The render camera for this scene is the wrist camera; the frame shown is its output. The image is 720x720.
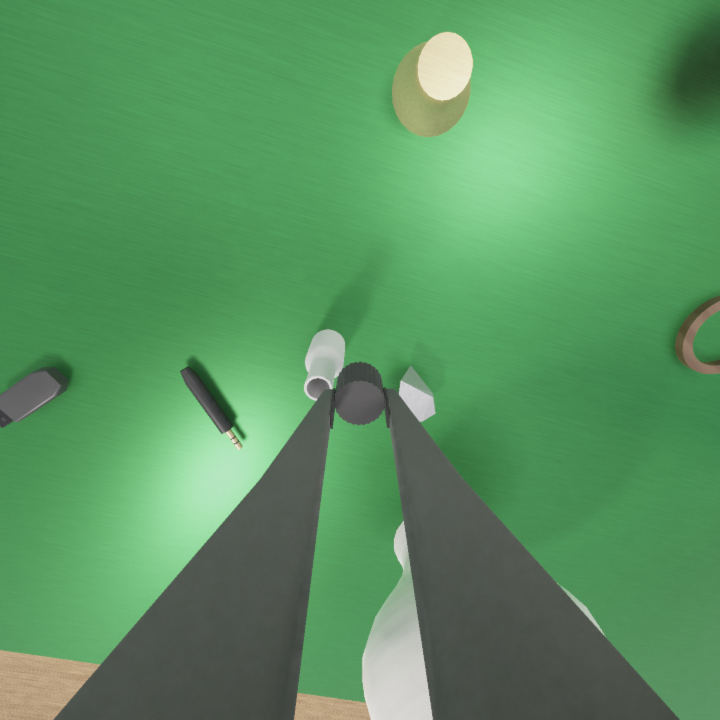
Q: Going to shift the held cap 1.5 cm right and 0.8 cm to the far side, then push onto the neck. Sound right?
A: No. That move goes the wrong way. Move the held cap 1.5 cm left and 0.8 cm to the far side. Then guide it straight on.
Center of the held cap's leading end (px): [359, 382]
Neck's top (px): [318, 388]
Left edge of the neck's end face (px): [304, 387]
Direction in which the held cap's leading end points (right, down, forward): [0.00, -0.39, 0.92]
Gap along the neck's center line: 0.8 cm
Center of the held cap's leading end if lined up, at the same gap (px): [316, 398]
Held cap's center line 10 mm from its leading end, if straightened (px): [359, 395]
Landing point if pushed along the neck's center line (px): [359, 373]
